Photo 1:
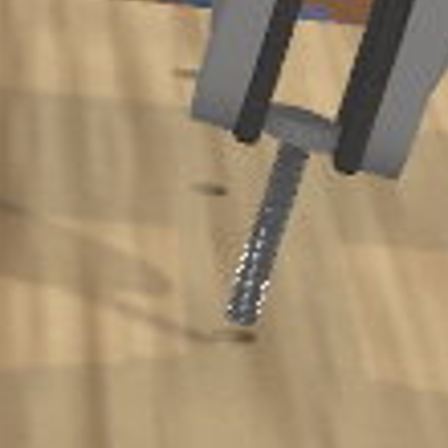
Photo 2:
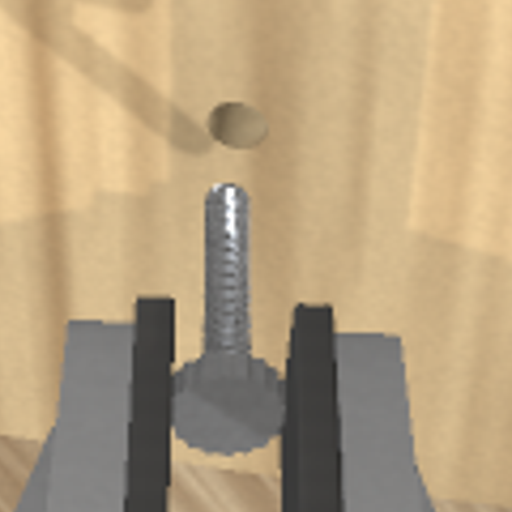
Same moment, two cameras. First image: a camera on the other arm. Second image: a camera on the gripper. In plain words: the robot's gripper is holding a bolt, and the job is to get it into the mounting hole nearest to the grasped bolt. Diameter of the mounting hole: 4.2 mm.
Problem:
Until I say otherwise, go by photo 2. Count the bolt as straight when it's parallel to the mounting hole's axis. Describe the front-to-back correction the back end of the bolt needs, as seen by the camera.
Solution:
Leaning away from the camera
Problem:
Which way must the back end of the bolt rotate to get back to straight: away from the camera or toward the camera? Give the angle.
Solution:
Away from the camera, 5°
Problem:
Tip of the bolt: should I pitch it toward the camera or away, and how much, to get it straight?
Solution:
Toward, 5°
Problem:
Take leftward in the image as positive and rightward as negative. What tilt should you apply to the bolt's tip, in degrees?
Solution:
-9°
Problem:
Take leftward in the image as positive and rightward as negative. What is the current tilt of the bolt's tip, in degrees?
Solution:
9°
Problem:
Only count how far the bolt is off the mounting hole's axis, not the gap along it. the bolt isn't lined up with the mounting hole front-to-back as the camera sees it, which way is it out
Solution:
back, away from the camera
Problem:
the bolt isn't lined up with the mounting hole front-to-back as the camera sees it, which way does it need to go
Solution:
forward, toward the camera
